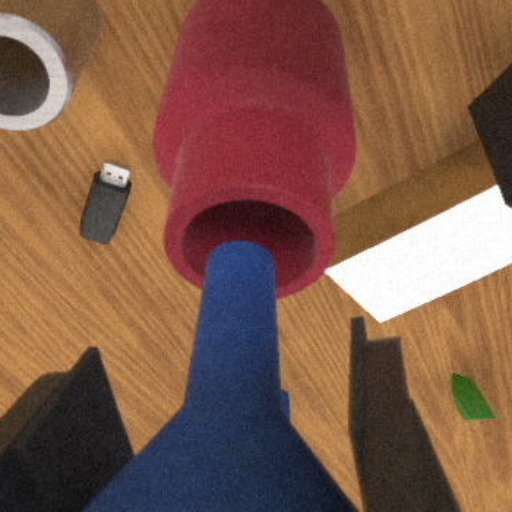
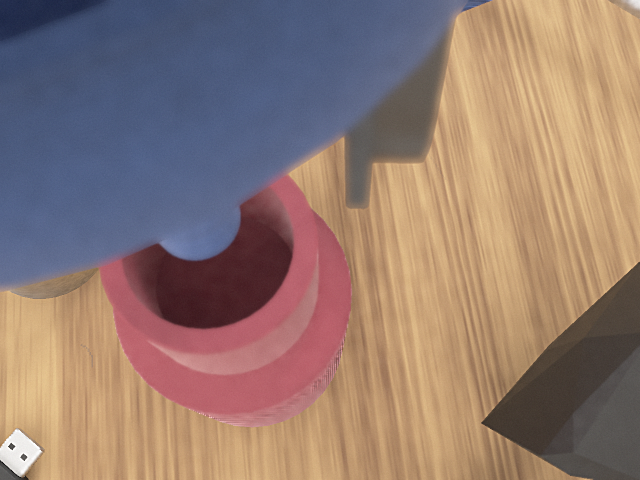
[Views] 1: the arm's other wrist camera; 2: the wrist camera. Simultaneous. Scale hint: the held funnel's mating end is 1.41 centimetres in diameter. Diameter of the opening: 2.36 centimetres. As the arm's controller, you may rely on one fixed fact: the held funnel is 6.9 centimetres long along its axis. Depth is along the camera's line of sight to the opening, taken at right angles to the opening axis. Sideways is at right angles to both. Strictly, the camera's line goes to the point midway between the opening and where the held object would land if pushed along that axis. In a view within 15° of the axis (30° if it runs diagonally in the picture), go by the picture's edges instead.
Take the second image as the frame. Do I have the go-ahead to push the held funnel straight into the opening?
Yes. It's lined up and straight, so slide it straight in.
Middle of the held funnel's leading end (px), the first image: (240, 264)
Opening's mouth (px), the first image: (248, 249)
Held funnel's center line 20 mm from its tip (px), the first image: (234, 364)
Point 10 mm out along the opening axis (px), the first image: (246, 294)
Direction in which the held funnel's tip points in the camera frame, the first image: [-0.01, -0.64, 0.77]
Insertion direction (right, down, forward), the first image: [-0.01, -0.64, 0.77]
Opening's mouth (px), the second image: (207, 243)
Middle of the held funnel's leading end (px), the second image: (196, 218)
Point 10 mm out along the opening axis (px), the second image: (194, 217)
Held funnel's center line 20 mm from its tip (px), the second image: (161, 148)
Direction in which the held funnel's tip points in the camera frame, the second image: [0.01, 0.32, 0.95]
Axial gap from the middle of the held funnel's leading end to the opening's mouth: 4.9 mm
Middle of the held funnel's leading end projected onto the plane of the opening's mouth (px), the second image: (203, 231)
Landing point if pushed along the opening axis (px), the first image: (241, 243)
